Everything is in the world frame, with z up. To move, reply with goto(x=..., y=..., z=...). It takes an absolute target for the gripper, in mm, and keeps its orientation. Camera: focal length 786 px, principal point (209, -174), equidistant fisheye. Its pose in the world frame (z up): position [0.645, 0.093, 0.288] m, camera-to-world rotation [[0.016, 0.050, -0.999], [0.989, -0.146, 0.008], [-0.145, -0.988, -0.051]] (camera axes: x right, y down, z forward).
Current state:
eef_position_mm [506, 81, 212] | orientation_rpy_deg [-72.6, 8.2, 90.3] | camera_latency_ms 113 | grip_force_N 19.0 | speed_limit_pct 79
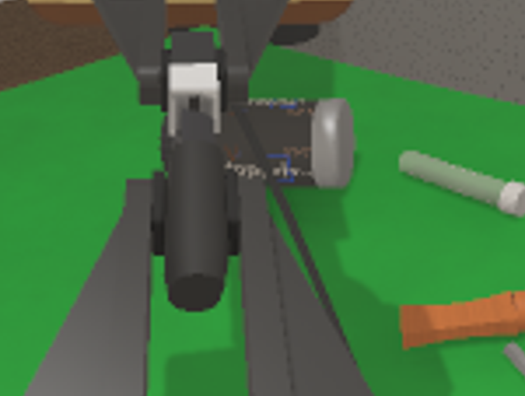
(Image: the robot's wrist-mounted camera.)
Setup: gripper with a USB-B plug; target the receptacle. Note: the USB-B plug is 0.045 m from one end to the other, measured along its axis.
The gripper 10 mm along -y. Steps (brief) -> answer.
Now at [506, 81, 212]
Move by [0, -10, 0]
x: 506 + 0 = 506
y: 81 - 10 = 71
z: 212 + 0 = 212
=> goto(x=506, y=71, z=212)

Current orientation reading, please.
[-72.6, 8.2, 90.3]
